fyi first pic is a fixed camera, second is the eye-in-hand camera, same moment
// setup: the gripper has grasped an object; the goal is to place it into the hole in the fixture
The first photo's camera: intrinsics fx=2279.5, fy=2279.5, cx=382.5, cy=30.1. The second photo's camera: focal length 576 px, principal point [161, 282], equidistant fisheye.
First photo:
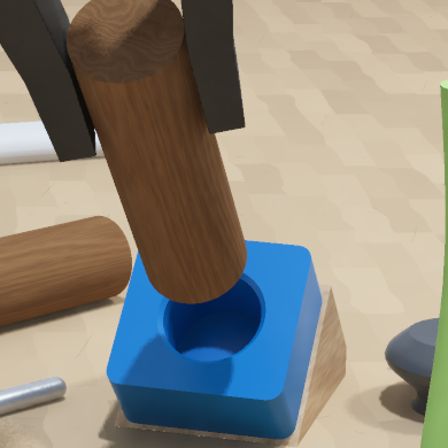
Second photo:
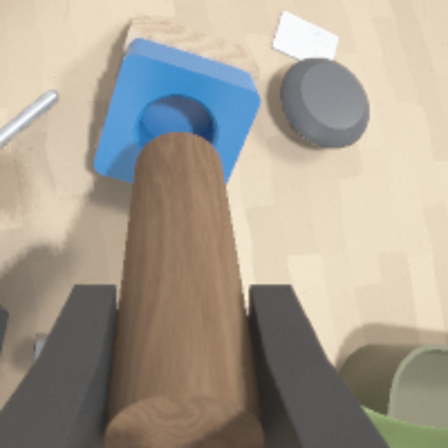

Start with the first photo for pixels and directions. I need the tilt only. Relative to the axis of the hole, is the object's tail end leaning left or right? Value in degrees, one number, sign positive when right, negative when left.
1
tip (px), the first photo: [196, 258]
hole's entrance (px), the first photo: [211, 314]
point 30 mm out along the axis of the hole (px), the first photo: [193, 262]
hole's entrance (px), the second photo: [175, 134]
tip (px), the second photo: [178, 172]
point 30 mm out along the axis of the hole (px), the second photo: [175, 169]
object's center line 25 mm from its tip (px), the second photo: [179, 211]
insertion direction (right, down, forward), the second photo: [0.03, -0.61, 0.79]
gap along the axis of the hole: 0.0318 m
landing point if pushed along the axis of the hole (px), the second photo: [178, 134]
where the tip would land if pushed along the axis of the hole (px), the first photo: [215, 313]
